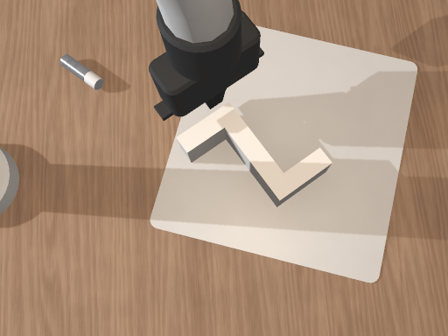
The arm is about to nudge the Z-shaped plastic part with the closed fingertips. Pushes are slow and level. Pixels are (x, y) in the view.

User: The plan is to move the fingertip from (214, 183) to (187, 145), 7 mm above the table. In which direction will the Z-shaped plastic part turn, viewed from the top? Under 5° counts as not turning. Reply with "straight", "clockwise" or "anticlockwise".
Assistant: clockwise
